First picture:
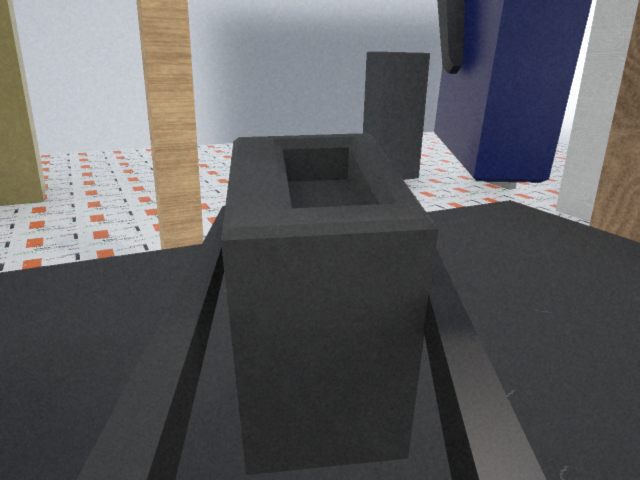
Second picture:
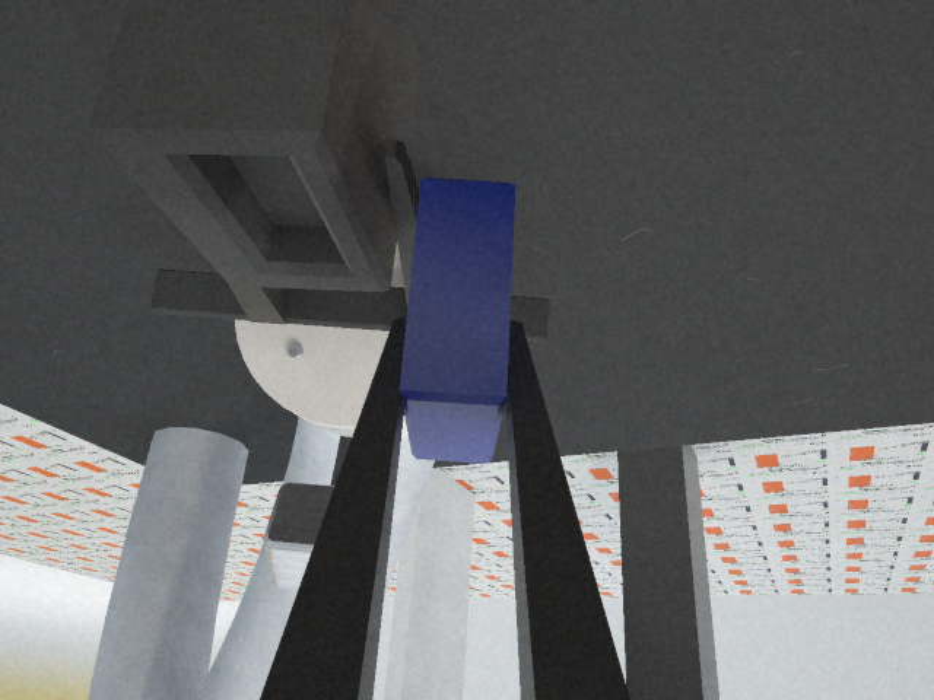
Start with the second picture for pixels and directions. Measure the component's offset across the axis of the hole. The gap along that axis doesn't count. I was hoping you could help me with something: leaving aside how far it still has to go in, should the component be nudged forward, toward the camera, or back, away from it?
back

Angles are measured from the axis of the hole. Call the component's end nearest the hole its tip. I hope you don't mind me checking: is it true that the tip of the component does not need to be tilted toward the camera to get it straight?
No

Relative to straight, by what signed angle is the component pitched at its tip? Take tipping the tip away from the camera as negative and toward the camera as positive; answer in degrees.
-2.5°

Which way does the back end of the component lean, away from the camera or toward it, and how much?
Toward the camera, 2.5 degrees.

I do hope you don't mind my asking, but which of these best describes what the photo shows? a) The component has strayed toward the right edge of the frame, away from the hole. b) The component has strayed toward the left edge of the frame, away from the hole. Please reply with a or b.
a

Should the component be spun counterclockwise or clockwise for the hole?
Counterclockwise
